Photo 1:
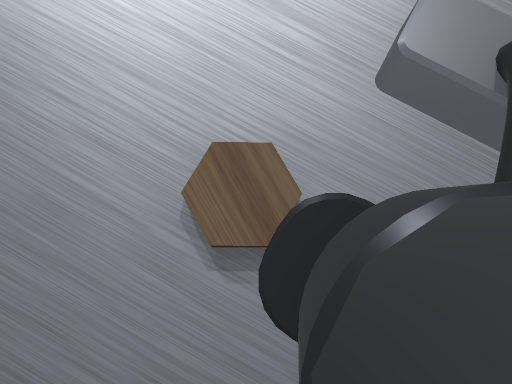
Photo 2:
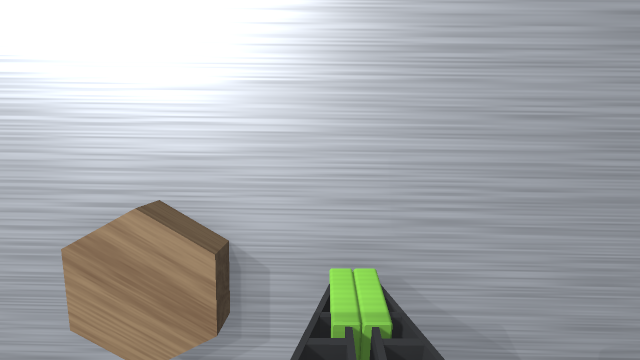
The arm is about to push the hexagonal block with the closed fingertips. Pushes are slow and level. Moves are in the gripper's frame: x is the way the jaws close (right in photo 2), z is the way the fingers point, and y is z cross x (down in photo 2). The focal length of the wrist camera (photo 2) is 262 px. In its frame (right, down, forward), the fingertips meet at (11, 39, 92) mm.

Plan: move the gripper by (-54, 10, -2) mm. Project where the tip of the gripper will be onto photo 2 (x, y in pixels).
(199, 315)

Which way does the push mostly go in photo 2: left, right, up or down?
left

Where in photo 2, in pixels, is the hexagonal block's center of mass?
(152, 283)

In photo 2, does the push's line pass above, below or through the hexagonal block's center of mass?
Below it

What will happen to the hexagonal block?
It slides, and turns clockwise by about 10° (seen from above).
